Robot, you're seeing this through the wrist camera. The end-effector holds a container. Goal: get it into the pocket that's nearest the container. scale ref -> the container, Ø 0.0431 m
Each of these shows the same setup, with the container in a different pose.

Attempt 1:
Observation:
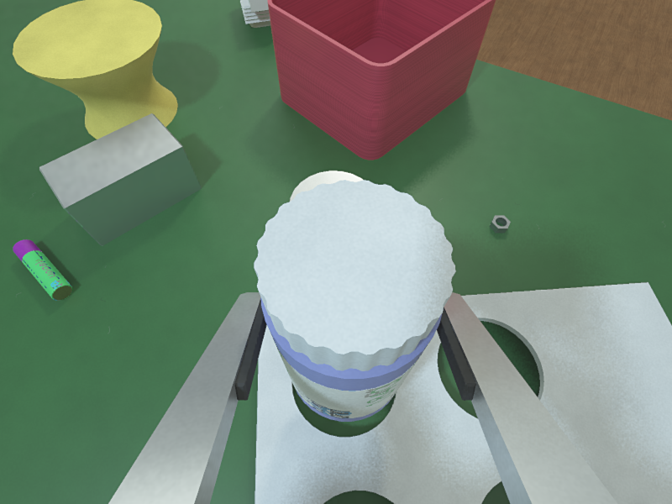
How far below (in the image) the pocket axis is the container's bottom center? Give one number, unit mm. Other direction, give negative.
0
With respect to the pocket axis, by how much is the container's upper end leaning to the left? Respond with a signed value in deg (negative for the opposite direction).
0
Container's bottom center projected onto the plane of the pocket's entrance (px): (344, 378)

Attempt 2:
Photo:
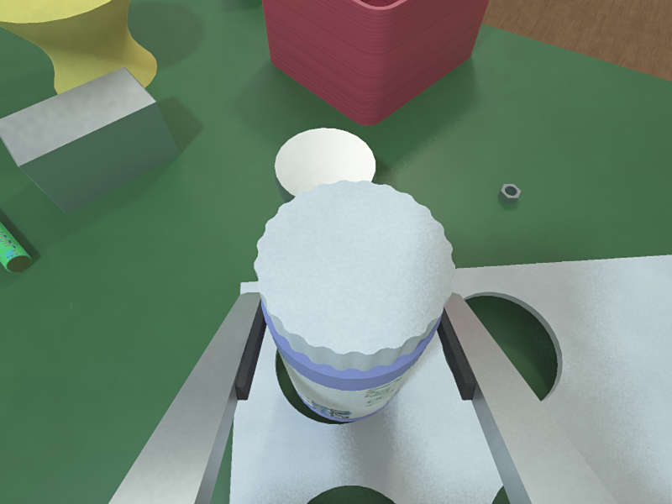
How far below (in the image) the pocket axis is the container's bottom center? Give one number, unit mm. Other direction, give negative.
2
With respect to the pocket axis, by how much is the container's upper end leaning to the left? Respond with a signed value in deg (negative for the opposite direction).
1
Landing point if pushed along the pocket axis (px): (345, 363)

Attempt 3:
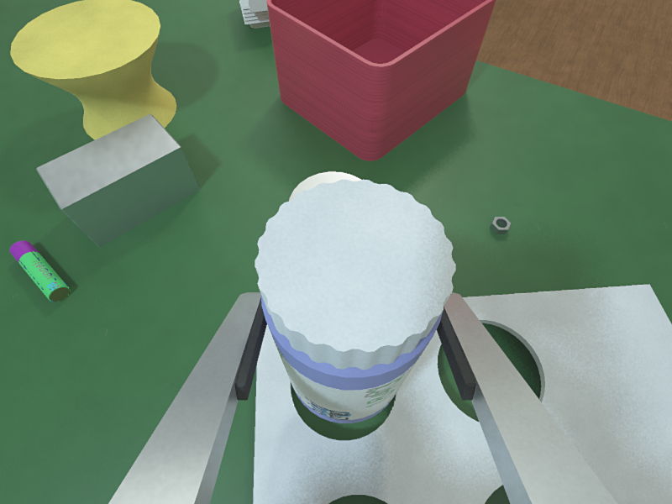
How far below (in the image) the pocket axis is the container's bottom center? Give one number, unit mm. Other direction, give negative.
-1
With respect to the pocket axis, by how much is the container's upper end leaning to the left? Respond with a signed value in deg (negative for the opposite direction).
0
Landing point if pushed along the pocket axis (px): (343, 379)

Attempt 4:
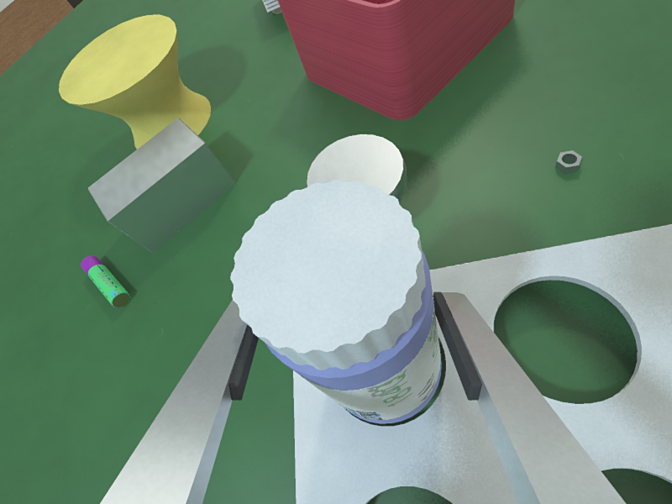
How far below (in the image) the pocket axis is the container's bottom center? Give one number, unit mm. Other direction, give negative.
2
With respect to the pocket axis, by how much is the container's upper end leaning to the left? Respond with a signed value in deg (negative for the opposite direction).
0
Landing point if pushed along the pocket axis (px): (386, 367)

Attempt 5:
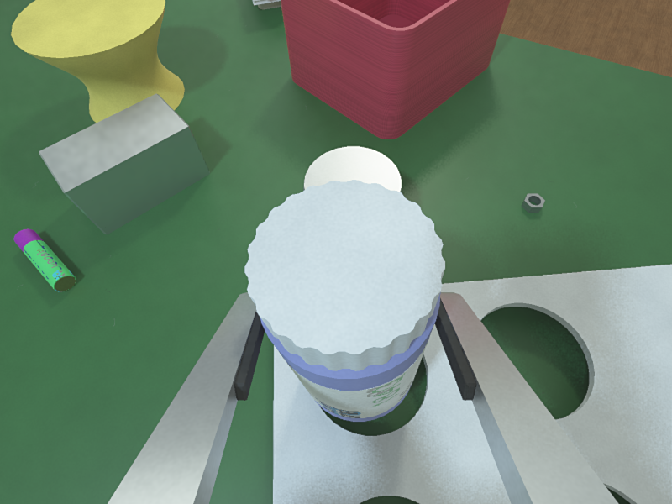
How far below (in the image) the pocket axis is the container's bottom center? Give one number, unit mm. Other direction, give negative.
-1
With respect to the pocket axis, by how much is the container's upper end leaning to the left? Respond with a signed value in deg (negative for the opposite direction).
3
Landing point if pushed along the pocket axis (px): (357, 368)

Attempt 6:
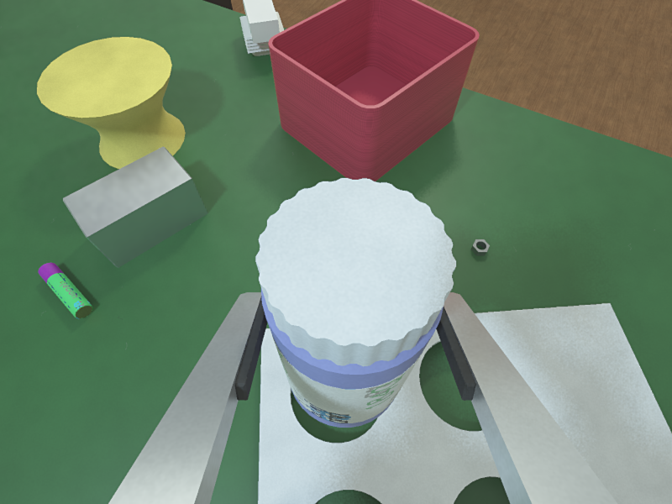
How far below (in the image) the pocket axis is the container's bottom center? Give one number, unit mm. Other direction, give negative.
2
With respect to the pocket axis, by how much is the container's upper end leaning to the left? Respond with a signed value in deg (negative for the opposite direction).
-1
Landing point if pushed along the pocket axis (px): (342, 395)

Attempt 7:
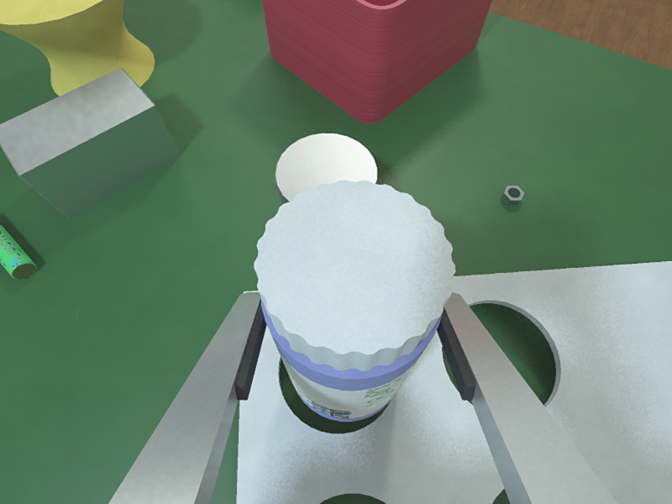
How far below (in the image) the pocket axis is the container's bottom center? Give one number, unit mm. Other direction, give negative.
-1
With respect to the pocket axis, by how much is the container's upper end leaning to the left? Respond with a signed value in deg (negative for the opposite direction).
0
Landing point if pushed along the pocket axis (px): (345, 365)

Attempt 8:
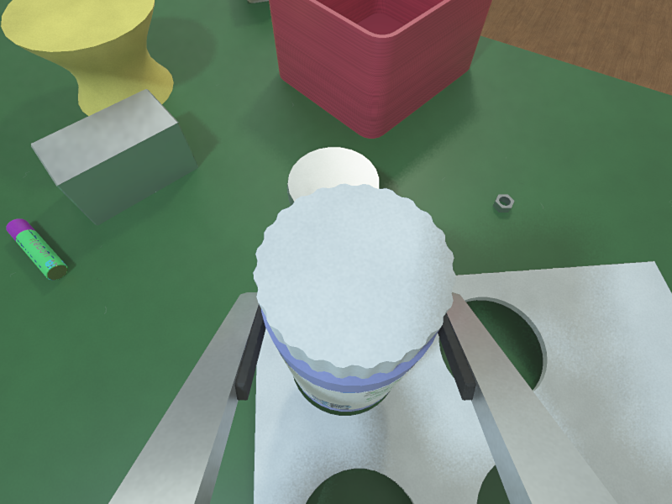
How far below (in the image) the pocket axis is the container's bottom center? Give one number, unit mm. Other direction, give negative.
3
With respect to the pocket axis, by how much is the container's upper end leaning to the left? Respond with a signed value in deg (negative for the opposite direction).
0
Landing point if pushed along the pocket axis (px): (344, 364)
